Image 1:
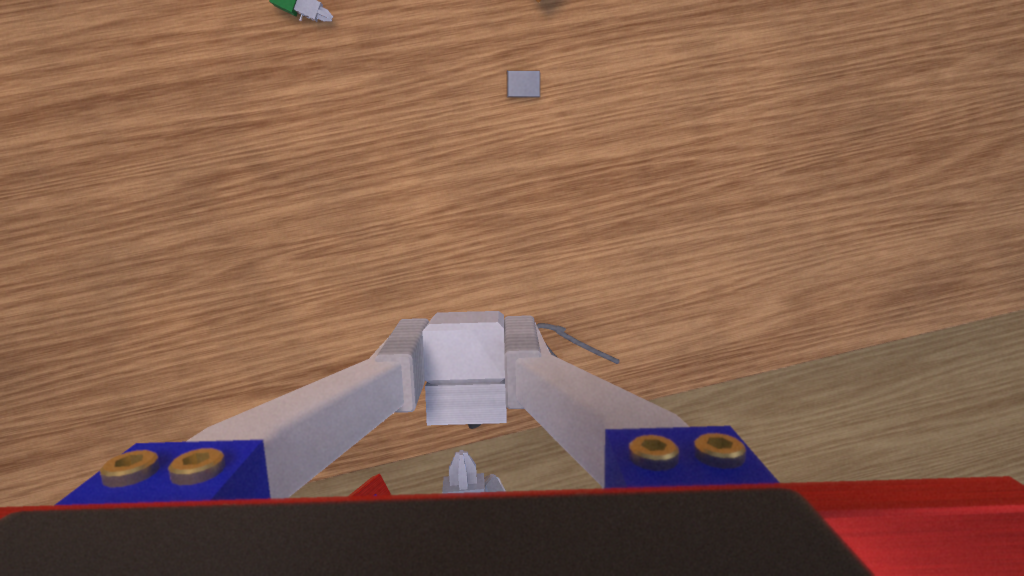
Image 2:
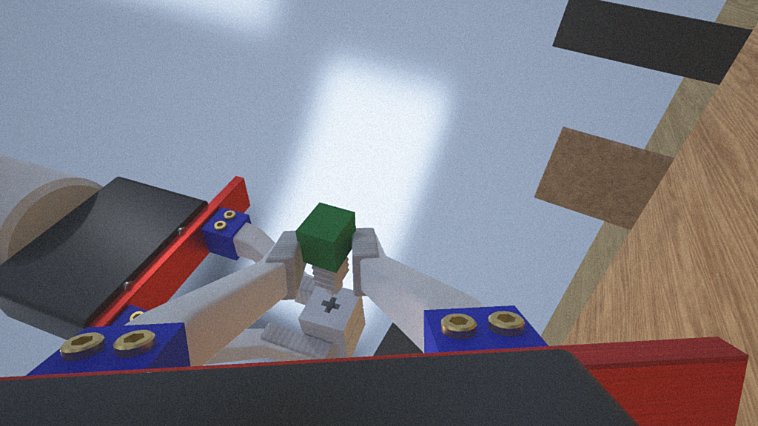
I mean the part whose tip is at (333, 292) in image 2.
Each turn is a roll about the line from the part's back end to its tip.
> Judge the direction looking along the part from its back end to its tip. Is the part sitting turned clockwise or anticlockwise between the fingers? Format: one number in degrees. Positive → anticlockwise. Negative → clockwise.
-26.3
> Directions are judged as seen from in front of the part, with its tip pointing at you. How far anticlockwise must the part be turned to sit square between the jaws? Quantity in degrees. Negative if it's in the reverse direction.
-26.3
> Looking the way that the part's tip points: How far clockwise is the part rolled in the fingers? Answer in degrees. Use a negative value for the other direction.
26.3
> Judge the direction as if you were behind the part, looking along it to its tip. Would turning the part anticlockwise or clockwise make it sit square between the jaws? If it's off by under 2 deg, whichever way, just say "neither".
anticlockwise
